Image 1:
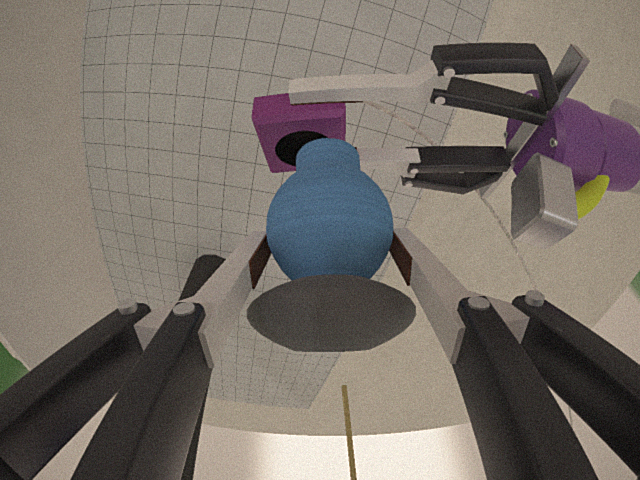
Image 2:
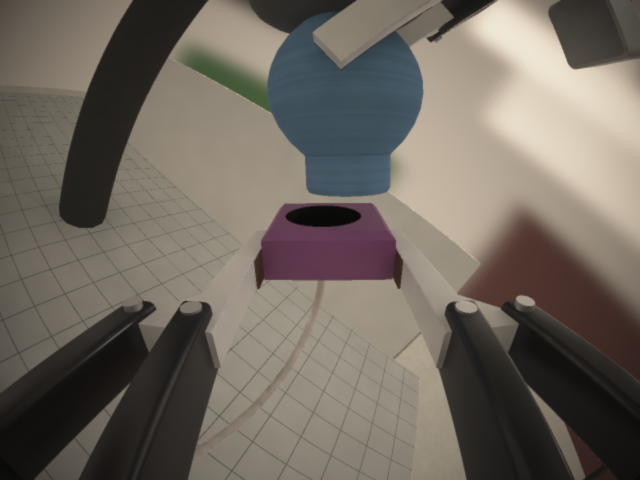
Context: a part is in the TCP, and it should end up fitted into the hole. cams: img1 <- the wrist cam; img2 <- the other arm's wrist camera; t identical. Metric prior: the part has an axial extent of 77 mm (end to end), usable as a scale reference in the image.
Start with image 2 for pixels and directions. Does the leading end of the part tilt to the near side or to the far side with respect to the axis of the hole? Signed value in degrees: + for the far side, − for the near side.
-3
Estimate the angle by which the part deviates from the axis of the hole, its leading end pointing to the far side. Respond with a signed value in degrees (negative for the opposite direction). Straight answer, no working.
-3
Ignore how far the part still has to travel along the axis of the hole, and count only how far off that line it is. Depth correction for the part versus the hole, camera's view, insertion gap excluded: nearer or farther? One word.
farther
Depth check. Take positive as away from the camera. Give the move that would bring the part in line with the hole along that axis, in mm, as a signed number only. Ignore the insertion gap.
+10
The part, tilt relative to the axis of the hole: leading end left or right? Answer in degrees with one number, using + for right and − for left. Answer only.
+2
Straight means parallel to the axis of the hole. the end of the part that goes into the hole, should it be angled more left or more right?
left
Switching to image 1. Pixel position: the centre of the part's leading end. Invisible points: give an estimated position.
(327, 156)
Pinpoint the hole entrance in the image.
(304, 150)
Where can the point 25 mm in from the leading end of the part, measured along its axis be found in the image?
(329, 210)
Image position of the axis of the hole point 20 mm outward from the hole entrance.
(305, 186)
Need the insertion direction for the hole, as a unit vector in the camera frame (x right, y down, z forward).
[-0.05, -0.93, 0.36]
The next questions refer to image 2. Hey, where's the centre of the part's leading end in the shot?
(348, 189)
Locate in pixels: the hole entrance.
(323, 214)
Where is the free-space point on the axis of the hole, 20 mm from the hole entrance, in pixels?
(322, 159)
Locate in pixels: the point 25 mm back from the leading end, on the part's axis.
(346, 110)
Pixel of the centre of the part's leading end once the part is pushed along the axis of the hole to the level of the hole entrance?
(347, 223)
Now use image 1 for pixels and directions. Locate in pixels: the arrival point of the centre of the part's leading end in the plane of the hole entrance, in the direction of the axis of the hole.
(326, 136)
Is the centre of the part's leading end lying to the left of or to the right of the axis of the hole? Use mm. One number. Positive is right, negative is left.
+10
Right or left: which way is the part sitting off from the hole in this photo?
right
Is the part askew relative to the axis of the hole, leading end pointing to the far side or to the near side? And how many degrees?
near side, 2°
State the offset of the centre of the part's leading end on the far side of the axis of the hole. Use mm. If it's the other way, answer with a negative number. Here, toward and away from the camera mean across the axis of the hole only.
-9
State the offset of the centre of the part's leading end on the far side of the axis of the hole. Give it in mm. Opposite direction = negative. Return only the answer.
-9
